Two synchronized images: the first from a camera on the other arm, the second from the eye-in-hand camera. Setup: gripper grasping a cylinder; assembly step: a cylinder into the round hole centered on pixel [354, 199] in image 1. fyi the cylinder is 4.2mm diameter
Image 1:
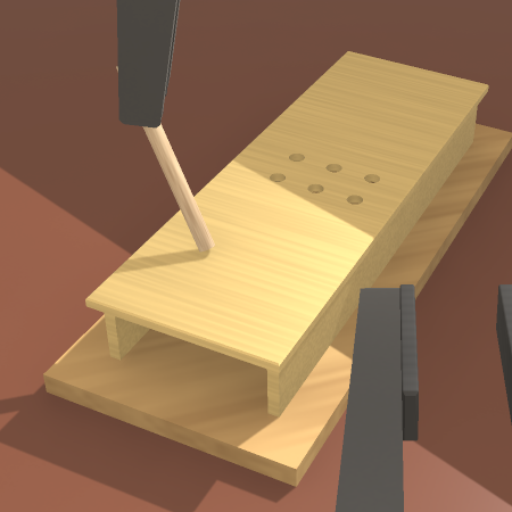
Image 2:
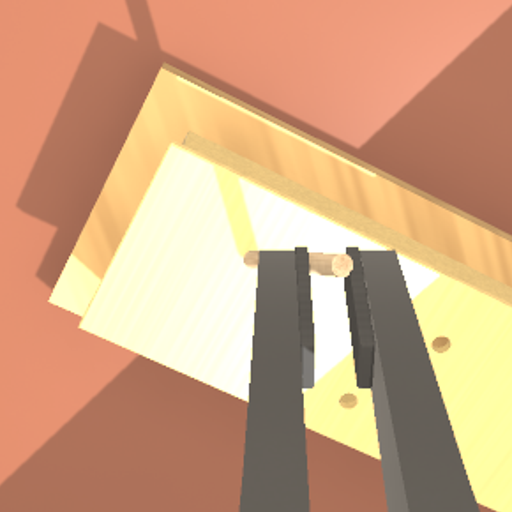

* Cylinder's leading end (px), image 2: (252, 259)
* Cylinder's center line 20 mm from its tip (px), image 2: (283, 261)
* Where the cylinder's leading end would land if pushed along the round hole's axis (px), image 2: (252, 257)
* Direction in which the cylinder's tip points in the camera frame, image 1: [0.35, 0.89, 0.27]
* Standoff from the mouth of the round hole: 1.2 mm
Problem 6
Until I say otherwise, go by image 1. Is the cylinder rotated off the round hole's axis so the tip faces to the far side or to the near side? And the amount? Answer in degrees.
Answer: 22° to the near side
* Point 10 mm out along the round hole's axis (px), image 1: (356, 168)
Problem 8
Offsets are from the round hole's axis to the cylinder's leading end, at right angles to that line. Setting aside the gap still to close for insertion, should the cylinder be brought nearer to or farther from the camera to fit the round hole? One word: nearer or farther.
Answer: farther
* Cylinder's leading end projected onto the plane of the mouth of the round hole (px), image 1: (207, 251)
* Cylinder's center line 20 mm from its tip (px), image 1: (174, 175)
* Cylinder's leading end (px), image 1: (207, 248)
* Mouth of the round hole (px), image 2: (348, 401)
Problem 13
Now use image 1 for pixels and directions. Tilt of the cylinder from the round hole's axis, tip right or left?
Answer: Right
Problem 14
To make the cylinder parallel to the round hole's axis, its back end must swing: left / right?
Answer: Right
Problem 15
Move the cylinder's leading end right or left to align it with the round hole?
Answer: Right
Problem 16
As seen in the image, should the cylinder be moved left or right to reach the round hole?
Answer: Right
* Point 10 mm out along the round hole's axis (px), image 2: (352, 425)
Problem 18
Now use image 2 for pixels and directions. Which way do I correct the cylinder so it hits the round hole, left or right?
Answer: right
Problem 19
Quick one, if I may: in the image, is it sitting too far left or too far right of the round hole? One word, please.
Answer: left
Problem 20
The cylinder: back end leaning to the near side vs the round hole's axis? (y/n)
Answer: Yes
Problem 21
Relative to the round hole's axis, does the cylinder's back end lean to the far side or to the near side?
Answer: Near side
